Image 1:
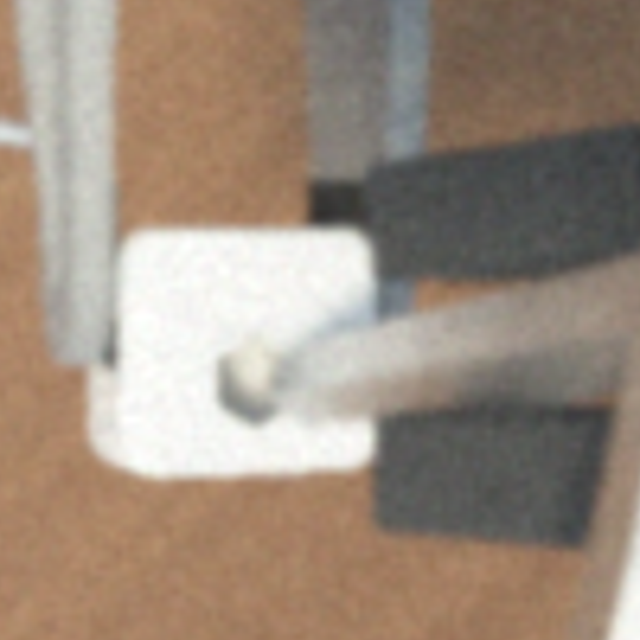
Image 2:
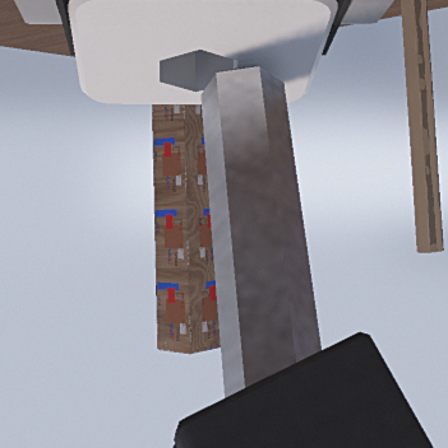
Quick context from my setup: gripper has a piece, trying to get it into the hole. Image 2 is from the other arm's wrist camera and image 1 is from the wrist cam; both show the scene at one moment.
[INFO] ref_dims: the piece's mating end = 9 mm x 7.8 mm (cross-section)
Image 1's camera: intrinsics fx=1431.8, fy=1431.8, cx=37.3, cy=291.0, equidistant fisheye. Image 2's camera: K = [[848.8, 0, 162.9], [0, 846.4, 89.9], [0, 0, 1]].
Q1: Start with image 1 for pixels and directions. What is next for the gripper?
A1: Swing the piece's rear end 5° toward the bottom of the picture, pivoting on its tip. Roll it 18° anticlockwise, as seen from its rear end. Move the piece 5 mm nearer to the camera. Then guide it straight in.
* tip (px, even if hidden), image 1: [307, 384]
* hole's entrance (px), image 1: [256, 382]
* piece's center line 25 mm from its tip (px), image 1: [420, 364]
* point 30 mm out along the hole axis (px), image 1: [371, 387]
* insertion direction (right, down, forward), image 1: [-0.14, 0.05, 0.99]
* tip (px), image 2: [241, 84]
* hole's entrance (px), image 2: [198, 71]
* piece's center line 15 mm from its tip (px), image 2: [255, 213]
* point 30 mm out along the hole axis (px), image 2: [204, 358]
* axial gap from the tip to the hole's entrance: 1 mm
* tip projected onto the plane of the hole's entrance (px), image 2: [241, 73]
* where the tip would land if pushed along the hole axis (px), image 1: [302, 384]
